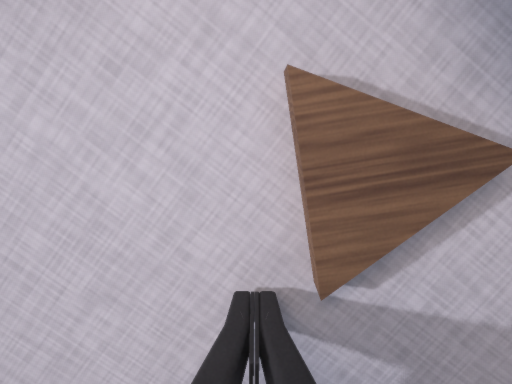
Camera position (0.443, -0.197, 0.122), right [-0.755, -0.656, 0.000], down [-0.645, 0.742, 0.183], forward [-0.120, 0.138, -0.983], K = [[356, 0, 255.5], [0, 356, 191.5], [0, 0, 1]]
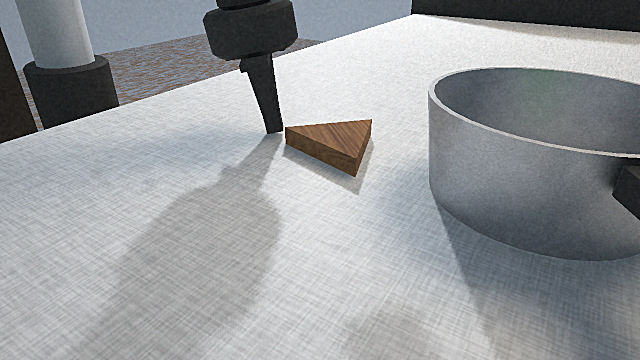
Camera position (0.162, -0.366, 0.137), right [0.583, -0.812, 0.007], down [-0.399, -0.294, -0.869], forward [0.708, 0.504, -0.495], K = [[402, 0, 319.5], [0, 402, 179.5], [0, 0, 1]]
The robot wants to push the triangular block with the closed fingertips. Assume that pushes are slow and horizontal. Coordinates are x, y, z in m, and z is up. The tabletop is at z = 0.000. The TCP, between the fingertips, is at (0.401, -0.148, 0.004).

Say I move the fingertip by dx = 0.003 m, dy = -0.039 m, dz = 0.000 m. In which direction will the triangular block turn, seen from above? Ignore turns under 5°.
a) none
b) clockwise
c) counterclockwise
c

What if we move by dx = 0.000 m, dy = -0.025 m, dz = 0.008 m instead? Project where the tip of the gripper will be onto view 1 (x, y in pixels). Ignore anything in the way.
(303, 267)
